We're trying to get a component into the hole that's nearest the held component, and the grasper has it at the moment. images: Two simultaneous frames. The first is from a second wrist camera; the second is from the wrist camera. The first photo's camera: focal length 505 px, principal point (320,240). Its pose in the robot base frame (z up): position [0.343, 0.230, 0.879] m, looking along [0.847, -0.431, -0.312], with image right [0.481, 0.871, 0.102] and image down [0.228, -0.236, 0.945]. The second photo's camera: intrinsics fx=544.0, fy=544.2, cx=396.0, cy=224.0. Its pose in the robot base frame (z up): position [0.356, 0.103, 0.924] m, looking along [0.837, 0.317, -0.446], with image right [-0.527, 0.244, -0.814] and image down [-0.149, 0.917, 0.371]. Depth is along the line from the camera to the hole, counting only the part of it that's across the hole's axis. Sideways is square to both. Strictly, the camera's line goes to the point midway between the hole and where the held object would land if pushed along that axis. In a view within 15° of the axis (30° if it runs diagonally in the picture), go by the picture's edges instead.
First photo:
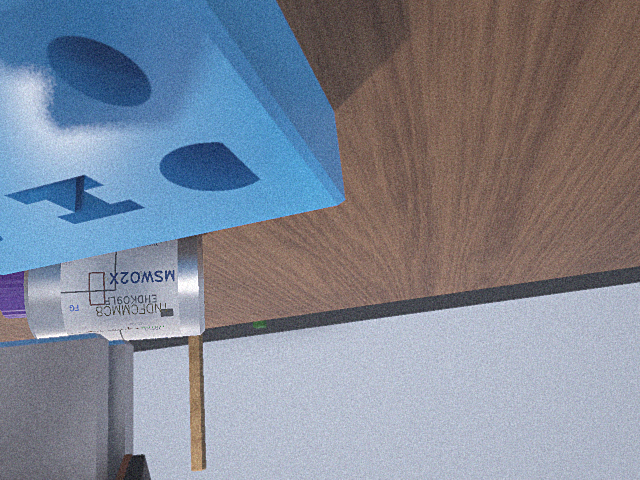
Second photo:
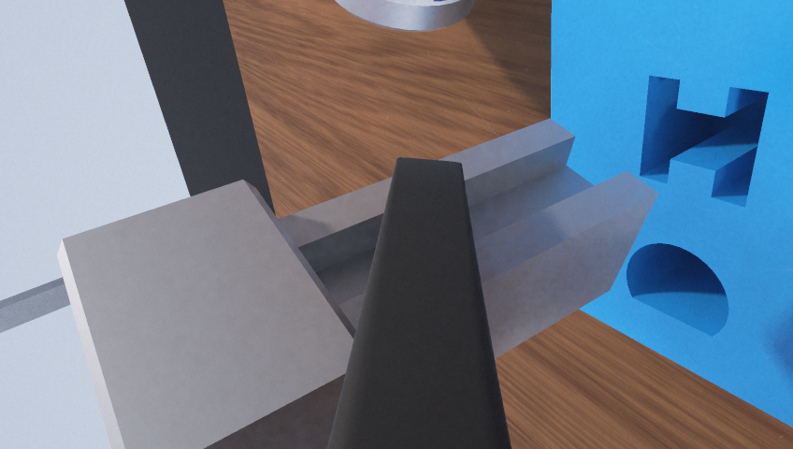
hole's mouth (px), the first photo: (79,202)
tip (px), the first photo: (68,341)
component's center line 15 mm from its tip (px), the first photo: (66,416)
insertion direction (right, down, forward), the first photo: [-0.10, -0.94, 0.31]
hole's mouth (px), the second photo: (695,139)
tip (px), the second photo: (585,202)
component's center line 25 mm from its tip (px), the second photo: (458,263)
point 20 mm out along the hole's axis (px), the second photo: (627,175)
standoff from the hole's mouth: 32.0 mm
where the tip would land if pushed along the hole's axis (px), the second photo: (701,140)
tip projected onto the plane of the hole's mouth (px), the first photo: (75,200)
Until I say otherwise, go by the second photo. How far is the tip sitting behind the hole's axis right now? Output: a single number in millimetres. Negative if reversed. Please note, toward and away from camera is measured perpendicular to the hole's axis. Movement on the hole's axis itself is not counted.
-0.8
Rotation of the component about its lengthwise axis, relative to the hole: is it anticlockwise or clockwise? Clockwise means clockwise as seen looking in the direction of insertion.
clockwise
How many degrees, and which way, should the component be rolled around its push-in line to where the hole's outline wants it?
18° counterclockwise.
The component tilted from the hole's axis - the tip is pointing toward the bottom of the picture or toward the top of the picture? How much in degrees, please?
2 degrees down
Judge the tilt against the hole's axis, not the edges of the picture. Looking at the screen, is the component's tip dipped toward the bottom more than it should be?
Yes
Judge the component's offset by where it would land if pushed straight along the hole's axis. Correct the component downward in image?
No
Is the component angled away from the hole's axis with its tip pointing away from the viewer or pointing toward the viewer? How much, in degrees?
1 degree toward
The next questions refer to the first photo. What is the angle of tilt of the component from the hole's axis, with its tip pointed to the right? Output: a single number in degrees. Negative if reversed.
-1
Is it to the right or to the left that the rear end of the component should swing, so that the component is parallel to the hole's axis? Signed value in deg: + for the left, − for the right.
1
